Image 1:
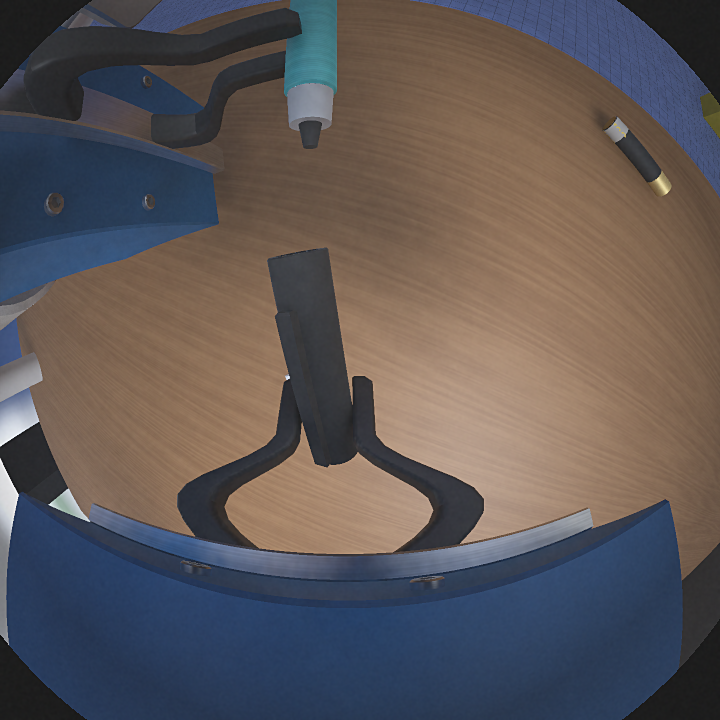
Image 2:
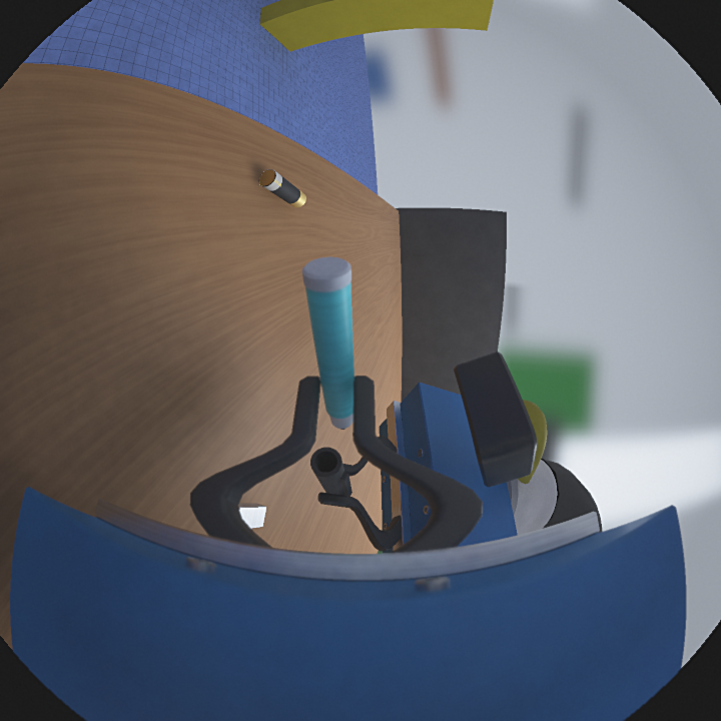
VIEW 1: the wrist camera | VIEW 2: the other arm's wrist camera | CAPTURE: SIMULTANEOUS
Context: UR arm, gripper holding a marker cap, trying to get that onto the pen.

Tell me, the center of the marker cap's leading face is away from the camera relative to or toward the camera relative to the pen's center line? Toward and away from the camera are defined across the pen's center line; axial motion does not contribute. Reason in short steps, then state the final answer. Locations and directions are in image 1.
Image 1: leading end at [297, 252], pen at [310, 147]
Image 2: leading end at [326, 461], pen at [343, 426]
Let g be the gap along the axis, d the offset away from image 1's camera, and s the offset to the right in image 1
s ≈ -3.2 mm
In image 1 it looks 22.8 mm out along the axis: 0.95 g + 0.32 d + 0.01 s = 22.8
In image 2 it looks -8.8 mm across the axis (right is positive): -1.0 d - 0.03 s = -8.8
Solving: g = 21.0 mm, d = 8.9 mm
Answer: away
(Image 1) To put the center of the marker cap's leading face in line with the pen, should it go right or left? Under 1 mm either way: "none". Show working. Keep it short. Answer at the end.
Leading end at [297, 252], pen at [310, 147]
Gap along the axis ≈ 21.1 mm
Pushed straight on, it lands at [294, 160]
Its miss has a component of 16.3 px left
Scale that way ≈ 5.07 px/mm
Offset = 16.3 / 5.07 = 3.2 mm
Answer: right
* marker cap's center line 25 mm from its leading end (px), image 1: [316, 356]
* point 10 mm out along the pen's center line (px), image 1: [311, 196]
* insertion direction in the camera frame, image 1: [-0.02, -0.90, -0.44]
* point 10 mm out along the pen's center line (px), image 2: [344, 439]
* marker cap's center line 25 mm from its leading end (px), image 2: [332, 476]
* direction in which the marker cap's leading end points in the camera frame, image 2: [-0.03, -0.62, -0.78]
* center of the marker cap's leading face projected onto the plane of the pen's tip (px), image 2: [319, 437]
